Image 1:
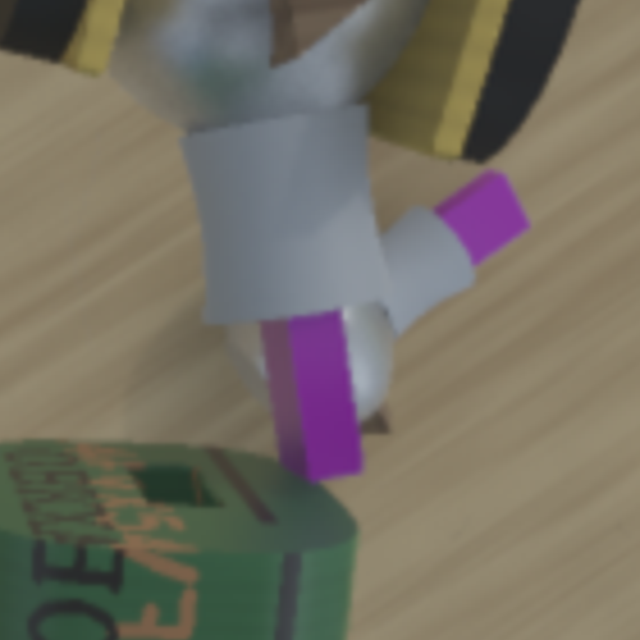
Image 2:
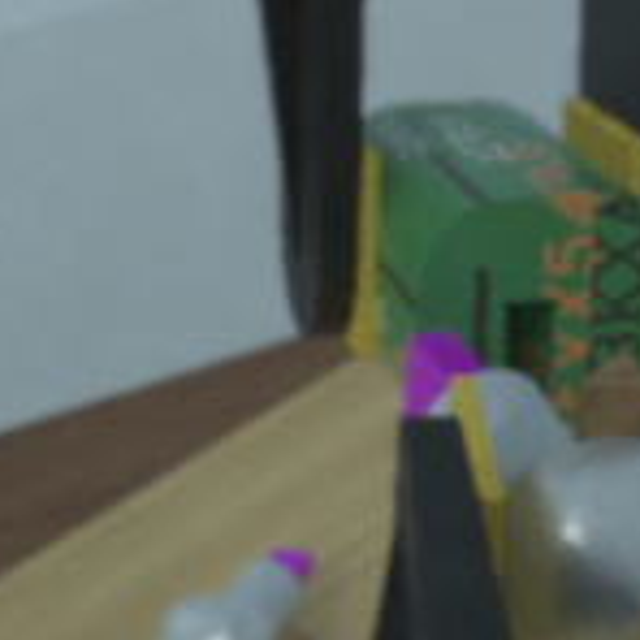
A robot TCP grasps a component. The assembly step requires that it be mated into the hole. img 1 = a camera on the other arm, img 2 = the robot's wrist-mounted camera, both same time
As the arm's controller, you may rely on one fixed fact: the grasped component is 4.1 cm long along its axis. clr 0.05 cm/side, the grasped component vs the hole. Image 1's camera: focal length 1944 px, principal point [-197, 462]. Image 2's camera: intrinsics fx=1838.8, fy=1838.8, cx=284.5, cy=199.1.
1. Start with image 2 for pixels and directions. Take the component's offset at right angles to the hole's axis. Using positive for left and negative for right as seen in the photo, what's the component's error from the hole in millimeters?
+10 mm
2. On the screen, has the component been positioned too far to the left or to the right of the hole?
It has been positioned too far to the left.
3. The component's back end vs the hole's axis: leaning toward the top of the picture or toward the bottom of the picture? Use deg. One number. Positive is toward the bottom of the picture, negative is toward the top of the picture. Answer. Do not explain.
+8.5
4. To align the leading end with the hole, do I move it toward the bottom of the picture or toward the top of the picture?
Up
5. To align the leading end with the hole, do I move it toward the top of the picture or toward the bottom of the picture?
Up
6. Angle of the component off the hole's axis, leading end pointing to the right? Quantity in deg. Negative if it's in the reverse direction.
-11.7
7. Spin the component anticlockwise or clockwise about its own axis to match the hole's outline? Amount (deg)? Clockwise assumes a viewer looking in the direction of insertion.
0.0 deg
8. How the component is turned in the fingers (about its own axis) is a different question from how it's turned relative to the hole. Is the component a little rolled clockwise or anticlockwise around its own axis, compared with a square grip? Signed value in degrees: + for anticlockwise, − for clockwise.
-2.6
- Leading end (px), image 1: [321, 470]
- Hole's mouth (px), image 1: [172, 484]
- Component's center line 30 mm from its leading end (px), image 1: [257, 20]
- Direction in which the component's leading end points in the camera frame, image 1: [0.17, 0.98, 0.12]
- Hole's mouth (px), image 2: [529, 352]
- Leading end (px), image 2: [423, 374]
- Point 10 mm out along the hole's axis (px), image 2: [565, 394]
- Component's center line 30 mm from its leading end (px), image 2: [600, 565]
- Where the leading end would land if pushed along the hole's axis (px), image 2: [419, 369]
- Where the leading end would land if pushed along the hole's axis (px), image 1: [319, 485]
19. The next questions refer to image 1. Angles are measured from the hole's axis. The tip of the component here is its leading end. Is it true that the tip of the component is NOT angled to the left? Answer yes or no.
yes
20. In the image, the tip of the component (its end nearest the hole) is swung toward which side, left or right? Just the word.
right
